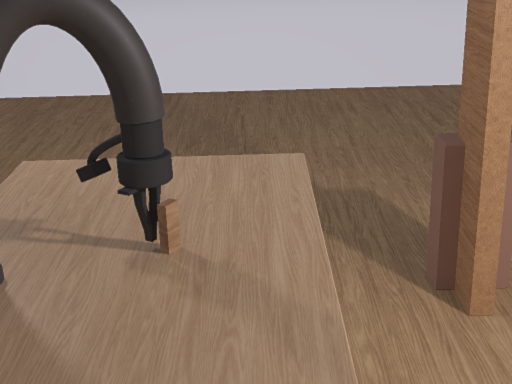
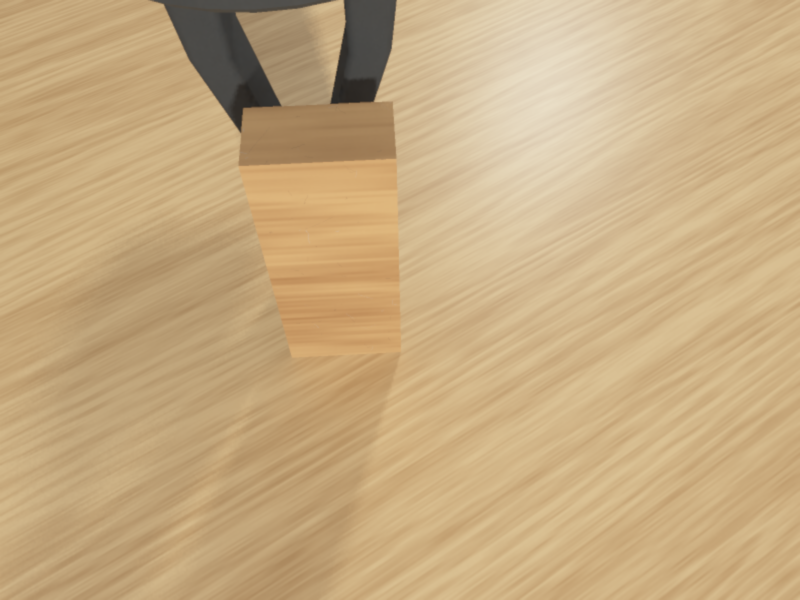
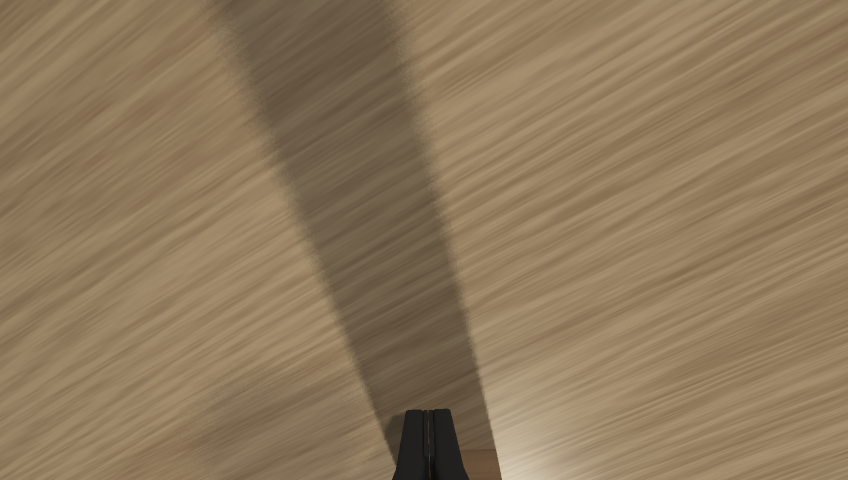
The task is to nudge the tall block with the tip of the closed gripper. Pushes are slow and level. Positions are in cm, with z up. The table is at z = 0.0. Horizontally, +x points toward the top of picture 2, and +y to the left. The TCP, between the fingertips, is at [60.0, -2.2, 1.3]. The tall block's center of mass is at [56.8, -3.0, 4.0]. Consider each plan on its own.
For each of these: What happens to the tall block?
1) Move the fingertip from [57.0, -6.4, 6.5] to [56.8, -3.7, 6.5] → It starts to tip over.
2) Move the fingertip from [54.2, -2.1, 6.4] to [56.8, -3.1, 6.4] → It starts to tip over.
